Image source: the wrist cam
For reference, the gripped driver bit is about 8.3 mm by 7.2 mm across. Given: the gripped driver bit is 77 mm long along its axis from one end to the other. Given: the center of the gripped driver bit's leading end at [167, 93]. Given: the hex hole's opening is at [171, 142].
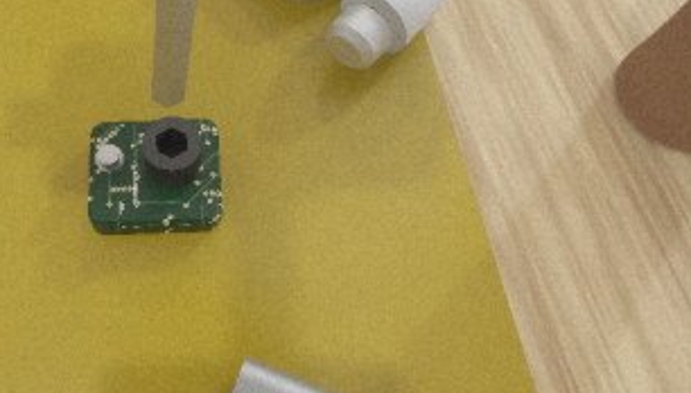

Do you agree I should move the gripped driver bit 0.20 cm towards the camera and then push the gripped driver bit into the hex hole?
No. That move goes the wrong way. Tilt the gripped driver bit's upper end 5° left, pivoting on its tip. Move the gripped driver bit 0.20 cm away from the camera. Then push it straight in.
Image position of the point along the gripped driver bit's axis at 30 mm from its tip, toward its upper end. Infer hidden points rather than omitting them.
[175, 8]
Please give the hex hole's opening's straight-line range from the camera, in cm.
19.0 cm
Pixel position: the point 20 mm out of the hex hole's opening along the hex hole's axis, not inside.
[168, 104]
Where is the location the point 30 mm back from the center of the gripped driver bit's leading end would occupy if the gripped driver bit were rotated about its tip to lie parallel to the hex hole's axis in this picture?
[161, 11]
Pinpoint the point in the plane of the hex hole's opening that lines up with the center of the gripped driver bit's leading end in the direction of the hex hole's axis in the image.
[171, 149]
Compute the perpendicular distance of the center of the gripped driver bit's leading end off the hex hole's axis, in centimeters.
0.20 cm
